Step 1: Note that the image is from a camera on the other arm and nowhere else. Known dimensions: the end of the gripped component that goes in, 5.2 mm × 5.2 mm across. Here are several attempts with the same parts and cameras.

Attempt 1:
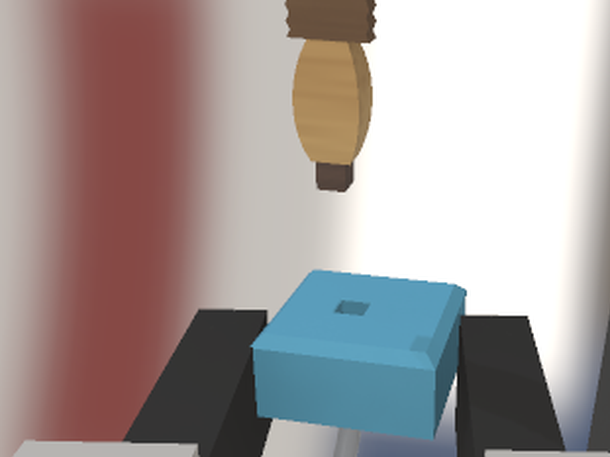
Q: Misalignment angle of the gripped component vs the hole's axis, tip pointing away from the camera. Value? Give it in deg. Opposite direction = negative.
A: 3
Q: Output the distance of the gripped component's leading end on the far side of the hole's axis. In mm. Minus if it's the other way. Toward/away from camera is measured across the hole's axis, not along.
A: 2.6
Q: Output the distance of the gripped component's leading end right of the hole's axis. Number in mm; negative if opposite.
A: -2.3
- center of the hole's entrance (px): (352, 307)
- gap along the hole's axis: 22.3 mm

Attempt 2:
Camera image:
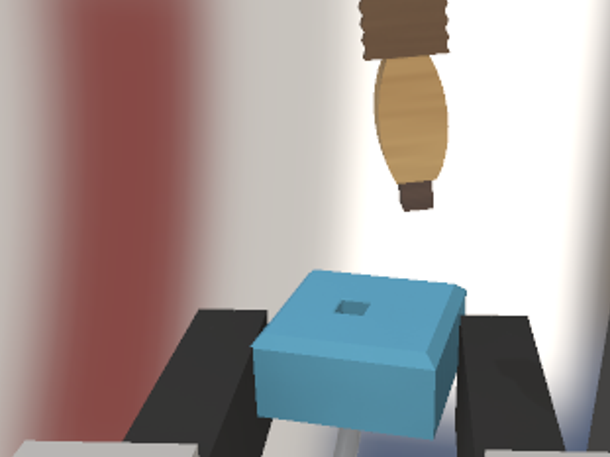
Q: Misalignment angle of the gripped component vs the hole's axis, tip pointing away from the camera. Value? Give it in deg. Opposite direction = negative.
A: -2
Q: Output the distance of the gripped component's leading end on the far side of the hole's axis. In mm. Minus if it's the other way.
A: -1.6
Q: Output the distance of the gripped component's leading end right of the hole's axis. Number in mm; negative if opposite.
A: 11.5
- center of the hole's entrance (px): (352, 307)
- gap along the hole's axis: 20.1 mm

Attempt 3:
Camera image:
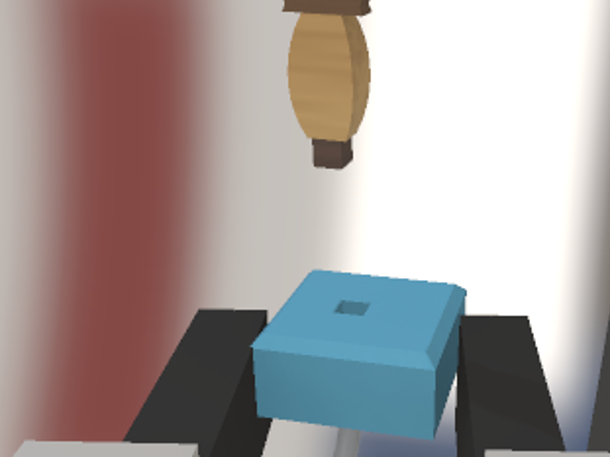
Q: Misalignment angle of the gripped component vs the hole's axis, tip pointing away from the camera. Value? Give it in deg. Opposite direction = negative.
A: 1
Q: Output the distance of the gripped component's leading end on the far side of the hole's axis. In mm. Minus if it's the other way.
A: 3.4
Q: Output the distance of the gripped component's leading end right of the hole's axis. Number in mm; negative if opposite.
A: -2.6
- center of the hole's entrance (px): (352, 307)
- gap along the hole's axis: 26.0 mm

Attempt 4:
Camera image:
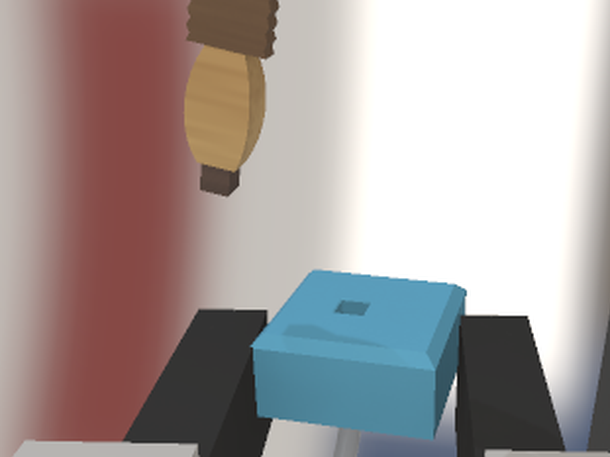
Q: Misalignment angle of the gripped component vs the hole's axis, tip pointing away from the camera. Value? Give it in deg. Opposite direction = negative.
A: 5
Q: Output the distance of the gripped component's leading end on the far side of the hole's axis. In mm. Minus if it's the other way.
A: 8.7
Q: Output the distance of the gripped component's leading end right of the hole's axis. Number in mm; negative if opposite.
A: -22.3
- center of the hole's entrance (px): (352, 307)
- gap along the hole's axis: 20.6 mm

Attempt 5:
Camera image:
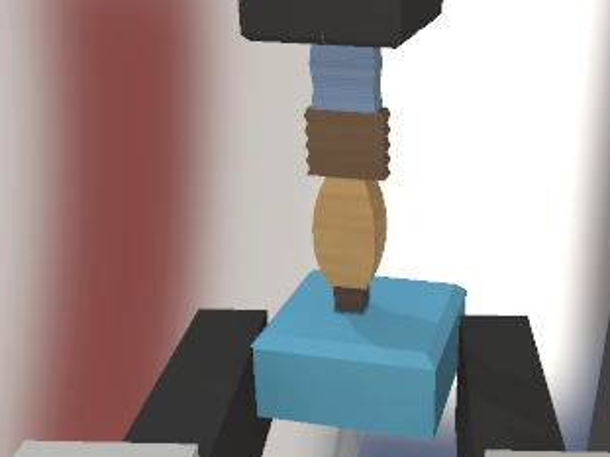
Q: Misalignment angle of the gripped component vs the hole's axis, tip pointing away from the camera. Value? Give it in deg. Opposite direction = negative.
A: 0
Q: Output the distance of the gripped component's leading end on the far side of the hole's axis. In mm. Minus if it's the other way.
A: 0.0
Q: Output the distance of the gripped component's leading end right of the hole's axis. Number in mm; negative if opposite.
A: 0.0
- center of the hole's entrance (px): (352, 307)
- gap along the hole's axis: 0.1 mm

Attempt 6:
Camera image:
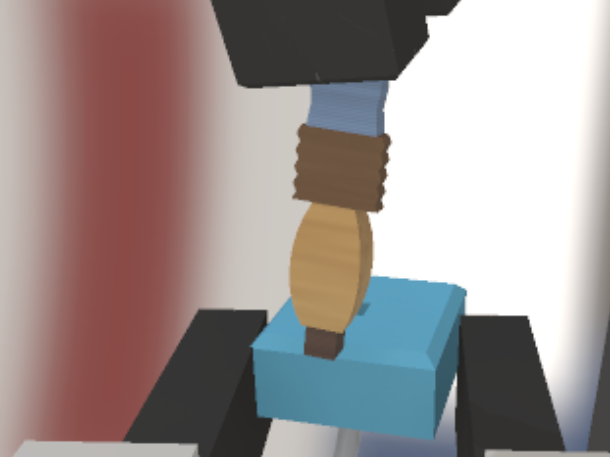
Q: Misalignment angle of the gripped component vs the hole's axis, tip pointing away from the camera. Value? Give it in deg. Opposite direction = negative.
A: -7
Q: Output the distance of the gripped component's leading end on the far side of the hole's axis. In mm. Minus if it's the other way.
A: -17.6
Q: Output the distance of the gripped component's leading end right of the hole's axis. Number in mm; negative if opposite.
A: -5.2
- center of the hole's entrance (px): (352, 307)
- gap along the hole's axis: 0.7 mm

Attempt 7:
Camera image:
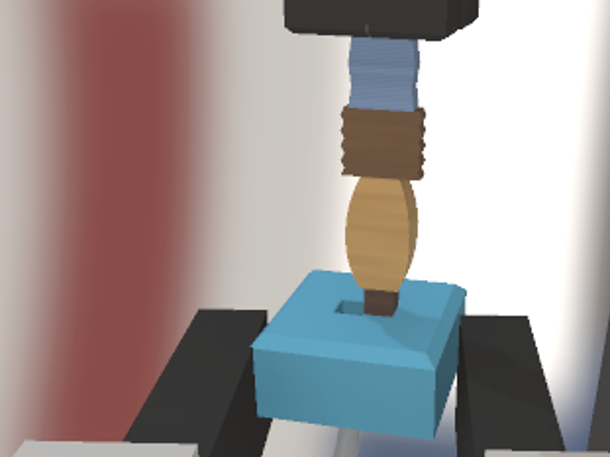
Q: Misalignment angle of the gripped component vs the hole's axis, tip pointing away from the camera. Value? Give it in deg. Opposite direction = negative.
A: -3
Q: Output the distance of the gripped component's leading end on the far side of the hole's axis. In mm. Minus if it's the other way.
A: -2.2
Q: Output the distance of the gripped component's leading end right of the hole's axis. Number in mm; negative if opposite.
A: 5.3
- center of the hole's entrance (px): (352, 307)
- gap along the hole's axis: 0.3 mm
